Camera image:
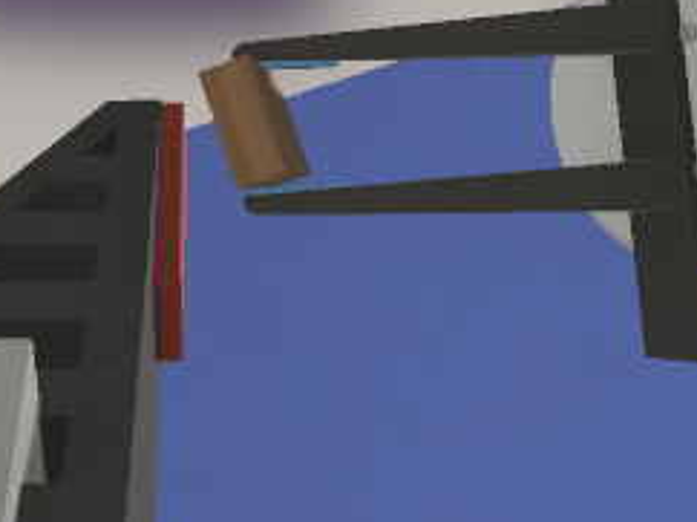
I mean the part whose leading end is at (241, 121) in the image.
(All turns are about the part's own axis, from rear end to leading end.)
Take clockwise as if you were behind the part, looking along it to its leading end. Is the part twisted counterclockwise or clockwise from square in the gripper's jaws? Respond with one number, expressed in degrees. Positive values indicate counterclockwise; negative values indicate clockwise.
-15
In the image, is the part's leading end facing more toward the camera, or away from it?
toward
